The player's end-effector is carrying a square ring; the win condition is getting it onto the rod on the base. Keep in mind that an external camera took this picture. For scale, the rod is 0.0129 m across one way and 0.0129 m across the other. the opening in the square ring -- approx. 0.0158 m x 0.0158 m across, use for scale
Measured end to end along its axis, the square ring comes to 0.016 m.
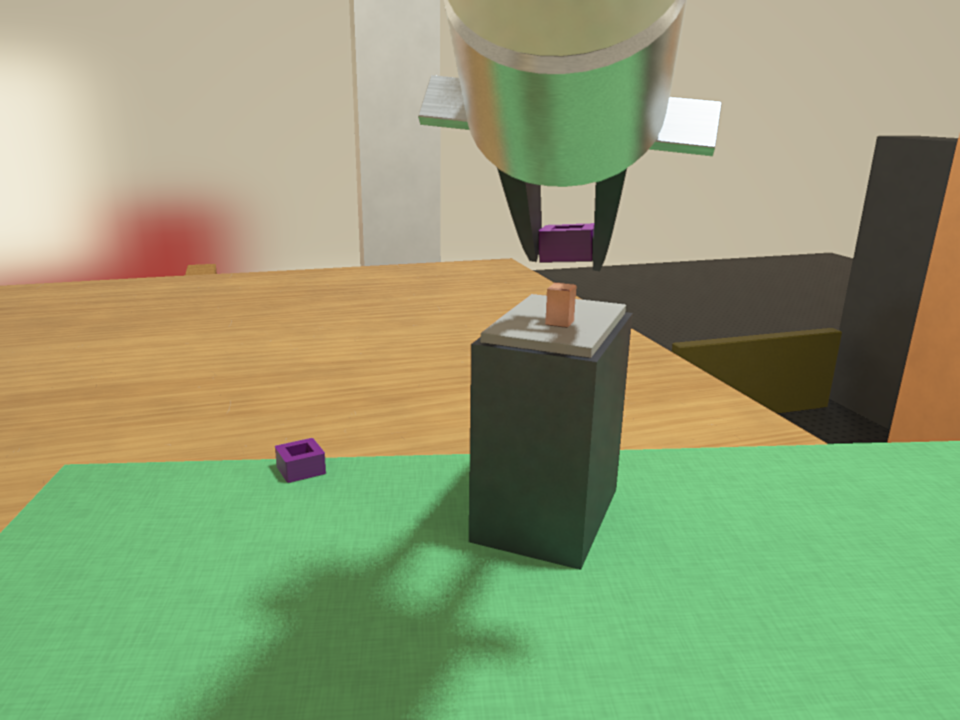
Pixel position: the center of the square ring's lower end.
[568, 258]

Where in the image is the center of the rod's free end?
[561, 286]

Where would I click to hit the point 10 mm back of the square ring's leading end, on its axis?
[568, 239]

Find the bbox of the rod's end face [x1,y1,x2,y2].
[548, 282, 574, 289]

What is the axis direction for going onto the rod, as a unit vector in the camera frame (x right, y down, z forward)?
[-0.01, 0.94, 0.34]

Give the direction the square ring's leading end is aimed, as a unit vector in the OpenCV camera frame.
[0.06, 0.96, 0.29]

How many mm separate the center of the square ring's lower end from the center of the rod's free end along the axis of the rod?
16.1 mm

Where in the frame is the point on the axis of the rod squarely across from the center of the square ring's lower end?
[563, 256]

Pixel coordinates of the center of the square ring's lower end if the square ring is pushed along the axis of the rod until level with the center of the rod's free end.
[567, 287]

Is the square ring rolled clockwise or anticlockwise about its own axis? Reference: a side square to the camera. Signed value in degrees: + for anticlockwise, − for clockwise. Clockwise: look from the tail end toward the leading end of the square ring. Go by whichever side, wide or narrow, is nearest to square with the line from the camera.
-7

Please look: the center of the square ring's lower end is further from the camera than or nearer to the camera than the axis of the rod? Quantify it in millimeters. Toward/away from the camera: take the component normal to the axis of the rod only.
Unclear from this view: probably between 10.0 mm nearer and 0.0 mm. I'd look again from closer, or from another side.

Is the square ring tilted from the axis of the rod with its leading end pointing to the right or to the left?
Right

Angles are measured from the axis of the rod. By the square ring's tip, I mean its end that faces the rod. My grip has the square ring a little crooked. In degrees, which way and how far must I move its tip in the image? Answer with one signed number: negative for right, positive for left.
5°

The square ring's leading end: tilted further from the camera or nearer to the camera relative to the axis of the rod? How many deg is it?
Nearer, 3°

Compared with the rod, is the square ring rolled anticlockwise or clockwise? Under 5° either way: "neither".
Anticlockwise

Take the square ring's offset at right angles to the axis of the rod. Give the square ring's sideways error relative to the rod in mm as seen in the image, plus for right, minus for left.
+2.9 mm

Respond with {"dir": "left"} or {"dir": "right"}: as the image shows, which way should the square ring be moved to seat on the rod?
{"dir": "left"}

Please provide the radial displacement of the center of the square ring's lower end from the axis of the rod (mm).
4.6 mm
